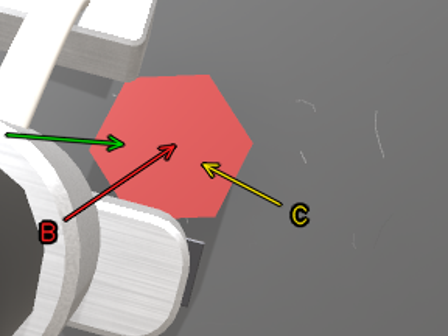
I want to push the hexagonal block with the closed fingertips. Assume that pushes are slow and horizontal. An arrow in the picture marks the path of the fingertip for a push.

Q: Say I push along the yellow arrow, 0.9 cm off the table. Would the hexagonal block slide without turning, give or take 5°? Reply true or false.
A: true
